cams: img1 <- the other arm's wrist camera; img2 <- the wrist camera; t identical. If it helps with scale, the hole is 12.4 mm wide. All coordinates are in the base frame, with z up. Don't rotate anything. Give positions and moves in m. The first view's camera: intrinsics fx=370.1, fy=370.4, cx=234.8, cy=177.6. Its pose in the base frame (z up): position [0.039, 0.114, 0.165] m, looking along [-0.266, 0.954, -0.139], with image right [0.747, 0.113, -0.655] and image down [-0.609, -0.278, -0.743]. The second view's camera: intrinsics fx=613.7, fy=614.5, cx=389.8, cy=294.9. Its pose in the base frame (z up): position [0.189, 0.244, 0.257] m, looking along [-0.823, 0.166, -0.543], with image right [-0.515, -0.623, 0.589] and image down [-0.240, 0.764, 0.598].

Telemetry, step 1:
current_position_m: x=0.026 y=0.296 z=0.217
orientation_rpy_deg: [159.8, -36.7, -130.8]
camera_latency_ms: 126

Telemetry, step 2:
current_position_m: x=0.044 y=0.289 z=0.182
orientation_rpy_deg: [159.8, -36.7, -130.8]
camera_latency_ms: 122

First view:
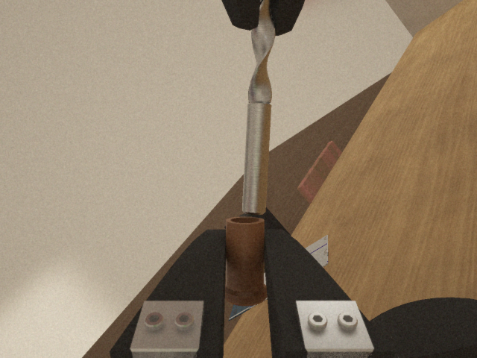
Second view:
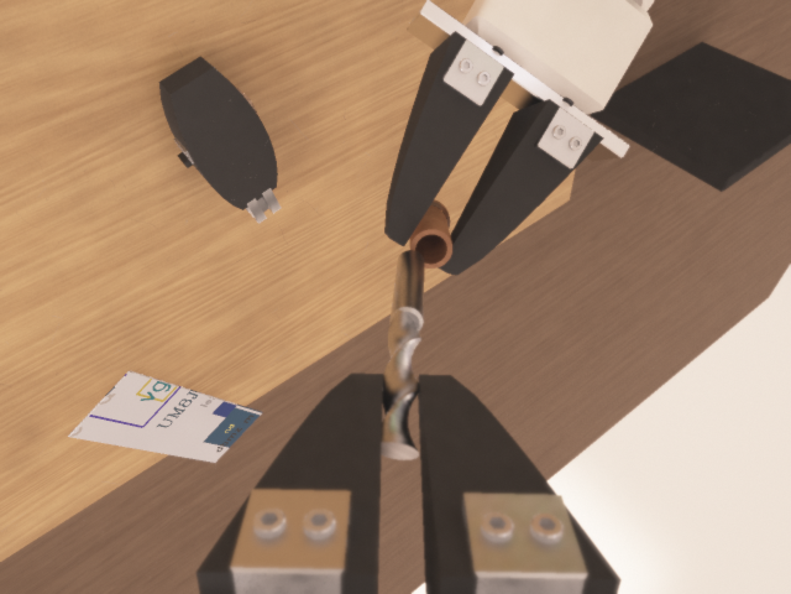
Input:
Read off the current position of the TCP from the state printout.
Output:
x=0.044 y=0.289 z=0.182
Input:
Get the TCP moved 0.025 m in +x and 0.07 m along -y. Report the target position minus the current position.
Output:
x=0.025 y=-0.070 z=0.000
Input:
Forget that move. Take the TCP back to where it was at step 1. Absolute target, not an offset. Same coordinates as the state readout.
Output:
x=0.026 y=0.296 z=0.217
